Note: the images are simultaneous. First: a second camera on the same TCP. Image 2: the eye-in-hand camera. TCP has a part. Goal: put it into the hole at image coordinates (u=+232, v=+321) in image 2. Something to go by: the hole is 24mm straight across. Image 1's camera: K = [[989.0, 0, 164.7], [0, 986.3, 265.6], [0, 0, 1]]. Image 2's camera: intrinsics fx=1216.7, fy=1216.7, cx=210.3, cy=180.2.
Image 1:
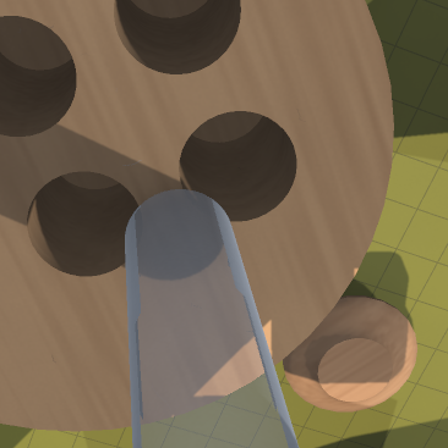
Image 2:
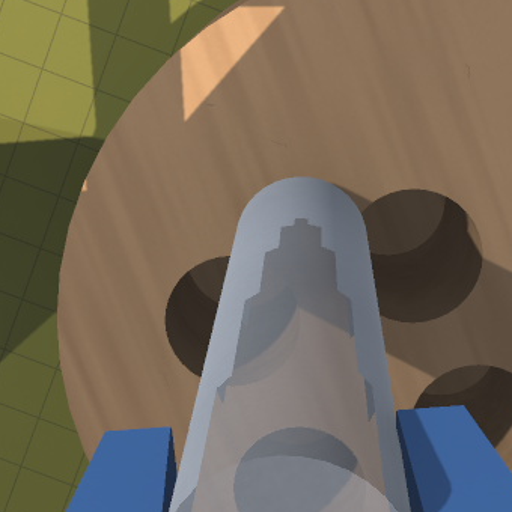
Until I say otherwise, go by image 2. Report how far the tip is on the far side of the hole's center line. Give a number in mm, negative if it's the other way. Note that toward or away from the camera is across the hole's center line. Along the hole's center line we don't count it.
-16

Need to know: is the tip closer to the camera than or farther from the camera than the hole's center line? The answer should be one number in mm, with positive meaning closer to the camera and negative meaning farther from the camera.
16

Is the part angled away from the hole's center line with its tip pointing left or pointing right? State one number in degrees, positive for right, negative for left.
1

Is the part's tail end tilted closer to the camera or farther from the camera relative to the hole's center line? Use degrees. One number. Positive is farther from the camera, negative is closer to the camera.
2

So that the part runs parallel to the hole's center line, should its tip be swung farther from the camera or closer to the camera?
Farther
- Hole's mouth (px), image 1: (237, 167)
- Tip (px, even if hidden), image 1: (178, 238)
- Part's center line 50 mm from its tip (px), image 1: (198, 356)
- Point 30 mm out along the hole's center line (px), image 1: (253, 228)
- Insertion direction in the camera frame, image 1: [-0.03, -0.45, 0.89]
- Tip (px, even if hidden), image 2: (301, 238)
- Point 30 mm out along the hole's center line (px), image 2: (224, 379)
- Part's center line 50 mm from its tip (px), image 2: (297, 338)
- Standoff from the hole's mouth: 1 mm
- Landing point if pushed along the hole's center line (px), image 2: (301, 238)
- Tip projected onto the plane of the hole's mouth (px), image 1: (178, 237)

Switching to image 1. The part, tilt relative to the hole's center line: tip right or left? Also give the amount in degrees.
Left, 2°

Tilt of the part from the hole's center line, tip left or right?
Left
